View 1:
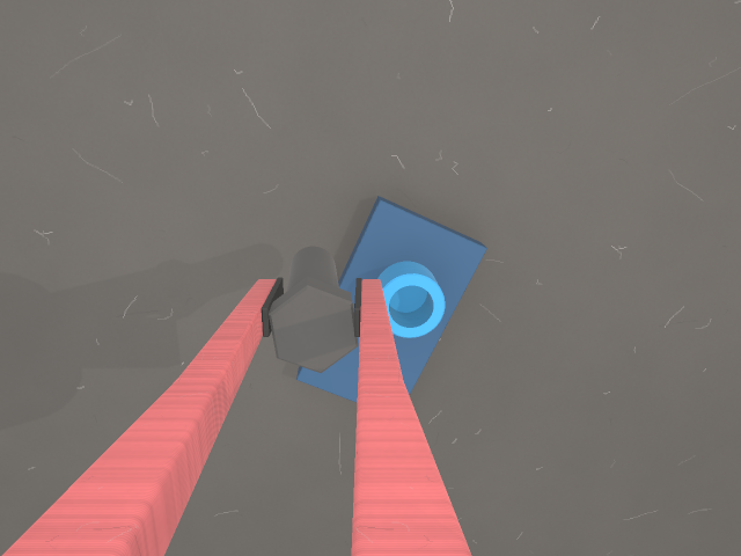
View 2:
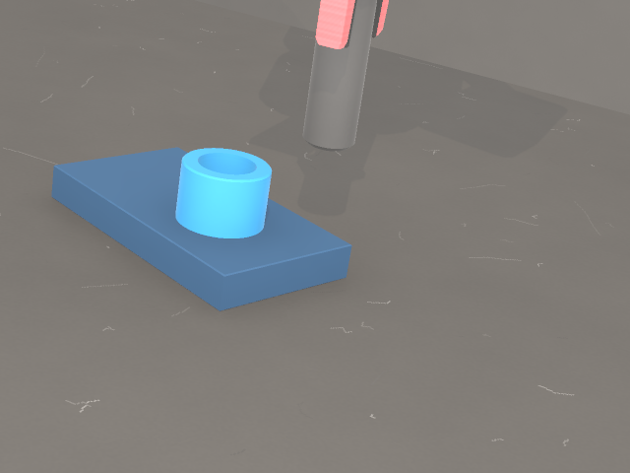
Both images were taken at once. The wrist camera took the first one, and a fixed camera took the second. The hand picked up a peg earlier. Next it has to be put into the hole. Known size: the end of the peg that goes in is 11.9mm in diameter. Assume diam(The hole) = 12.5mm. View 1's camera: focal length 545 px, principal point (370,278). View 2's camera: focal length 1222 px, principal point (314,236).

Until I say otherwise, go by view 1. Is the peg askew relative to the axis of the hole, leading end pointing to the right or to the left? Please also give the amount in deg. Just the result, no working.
left, 3 degrees
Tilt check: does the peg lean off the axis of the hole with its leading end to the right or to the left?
left
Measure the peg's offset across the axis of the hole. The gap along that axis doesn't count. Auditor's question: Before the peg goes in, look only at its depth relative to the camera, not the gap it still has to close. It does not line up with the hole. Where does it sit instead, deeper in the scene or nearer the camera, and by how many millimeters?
Nearer the camera, 15 mm
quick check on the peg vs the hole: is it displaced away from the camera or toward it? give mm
toward the camera, 15 mm
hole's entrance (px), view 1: (411,306)
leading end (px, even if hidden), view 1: (313,267)
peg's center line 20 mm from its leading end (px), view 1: (313,290)
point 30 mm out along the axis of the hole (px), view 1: (427,353)
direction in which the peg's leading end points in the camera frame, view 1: [-0.11, -0.30, 0.95]
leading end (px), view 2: (328,142)
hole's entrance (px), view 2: (227,163)
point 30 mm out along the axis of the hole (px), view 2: (245,23)
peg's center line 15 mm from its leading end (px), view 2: (337,79)
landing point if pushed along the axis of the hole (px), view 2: (327,147)
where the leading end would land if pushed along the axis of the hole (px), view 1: (313,265)
